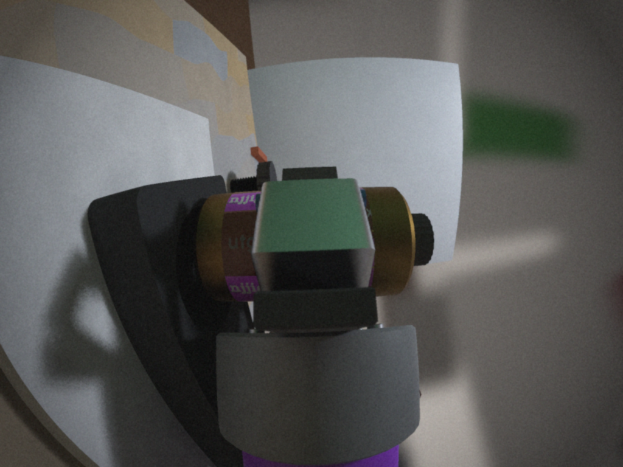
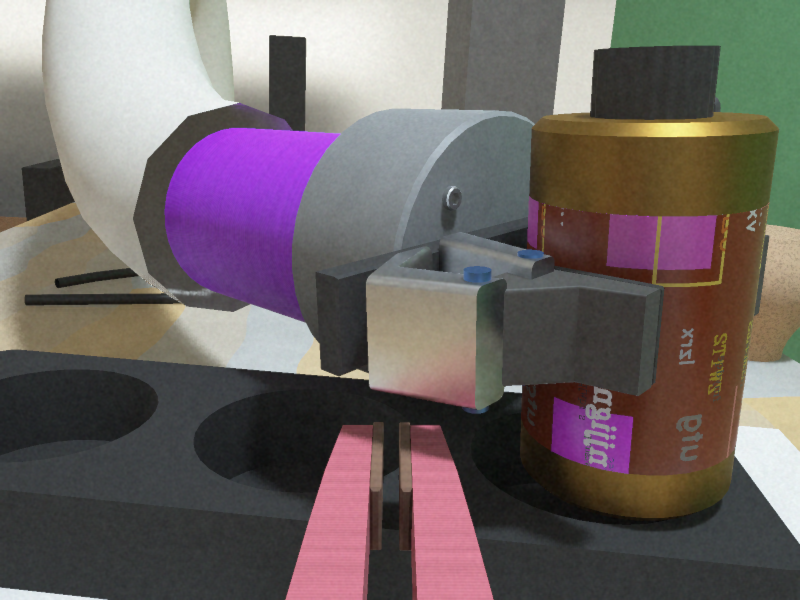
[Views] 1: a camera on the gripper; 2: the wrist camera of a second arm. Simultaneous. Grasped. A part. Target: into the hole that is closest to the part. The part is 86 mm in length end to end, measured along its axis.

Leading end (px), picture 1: (214, 247)
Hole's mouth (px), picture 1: (210, 268)
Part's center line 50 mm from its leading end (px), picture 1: (337, 243)
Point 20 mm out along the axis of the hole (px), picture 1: (257, 265)
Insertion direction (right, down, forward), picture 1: [-0.99, 0.10, 0.04]
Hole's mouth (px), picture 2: (583, 459)
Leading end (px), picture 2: (620, 467)
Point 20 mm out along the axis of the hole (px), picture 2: (594, 376)
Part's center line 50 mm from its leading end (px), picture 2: (639, 242)
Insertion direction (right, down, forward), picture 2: [-0.05, 0.96, 0.28]
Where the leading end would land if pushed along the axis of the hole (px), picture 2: (619, 473)
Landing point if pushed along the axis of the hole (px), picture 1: (211, 248)
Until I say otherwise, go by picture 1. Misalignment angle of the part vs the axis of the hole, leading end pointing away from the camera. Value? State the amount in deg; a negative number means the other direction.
-3
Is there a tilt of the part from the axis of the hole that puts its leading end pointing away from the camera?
No
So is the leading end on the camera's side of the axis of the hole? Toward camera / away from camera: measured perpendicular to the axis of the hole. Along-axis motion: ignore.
No
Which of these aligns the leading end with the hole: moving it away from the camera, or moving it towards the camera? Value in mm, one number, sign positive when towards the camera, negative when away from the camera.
2.7
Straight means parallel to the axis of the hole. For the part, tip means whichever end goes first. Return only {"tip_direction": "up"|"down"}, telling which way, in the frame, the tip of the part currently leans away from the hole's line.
{"tip_direction": "up"}
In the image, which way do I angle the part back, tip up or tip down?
Tip down
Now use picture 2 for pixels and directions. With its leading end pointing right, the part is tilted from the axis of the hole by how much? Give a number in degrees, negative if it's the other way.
4
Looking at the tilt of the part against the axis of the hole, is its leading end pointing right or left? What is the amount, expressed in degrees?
Right, 4°
